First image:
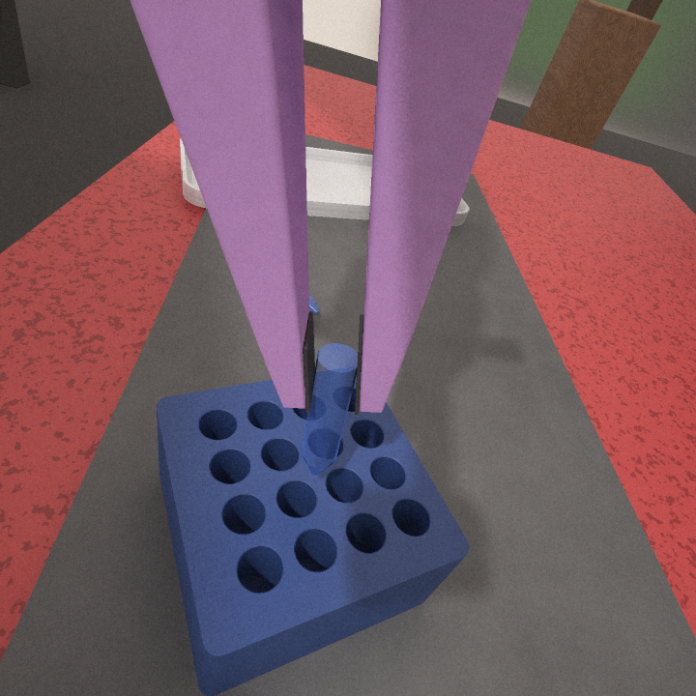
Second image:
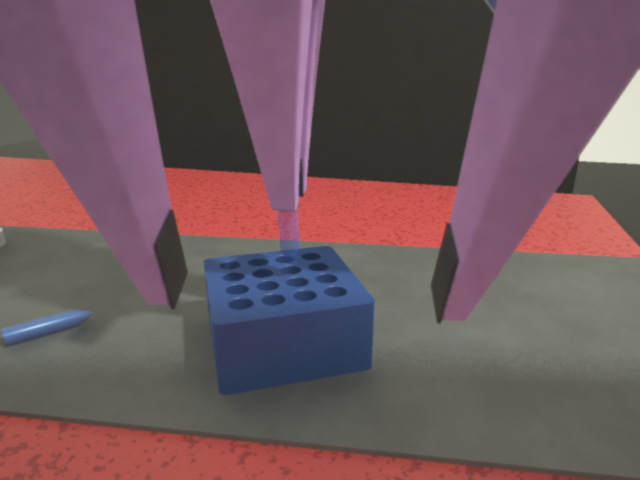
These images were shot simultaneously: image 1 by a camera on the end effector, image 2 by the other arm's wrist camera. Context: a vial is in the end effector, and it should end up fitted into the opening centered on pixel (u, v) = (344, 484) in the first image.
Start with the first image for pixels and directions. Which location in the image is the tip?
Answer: [315, 471]
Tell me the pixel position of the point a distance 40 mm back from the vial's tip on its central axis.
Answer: [335, 370]
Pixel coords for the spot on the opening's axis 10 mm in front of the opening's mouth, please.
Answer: [352, 466]
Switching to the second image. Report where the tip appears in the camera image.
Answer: [291, 262]
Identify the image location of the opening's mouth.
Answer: [291, 269]
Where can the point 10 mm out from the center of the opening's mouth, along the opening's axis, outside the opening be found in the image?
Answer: [290, 252]
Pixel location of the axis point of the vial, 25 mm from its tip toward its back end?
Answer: [287, 218]
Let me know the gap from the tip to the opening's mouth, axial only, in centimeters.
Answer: 0.87 cm
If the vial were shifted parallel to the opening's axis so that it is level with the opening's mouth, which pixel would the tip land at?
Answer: [291, 278]
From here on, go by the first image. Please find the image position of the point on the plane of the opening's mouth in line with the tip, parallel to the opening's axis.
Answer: [310, 487]
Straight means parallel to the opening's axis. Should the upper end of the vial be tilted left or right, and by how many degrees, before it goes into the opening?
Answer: Right, 4.6 degrees
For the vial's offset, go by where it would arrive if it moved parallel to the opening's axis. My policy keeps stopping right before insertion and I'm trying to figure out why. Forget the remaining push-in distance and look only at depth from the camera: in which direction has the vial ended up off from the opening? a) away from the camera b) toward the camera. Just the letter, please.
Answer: b
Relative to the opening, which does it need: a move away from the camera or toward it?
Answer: away
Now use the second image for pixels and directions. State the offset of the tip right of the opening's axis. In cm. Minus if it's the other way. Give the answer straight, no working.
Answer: 0.02
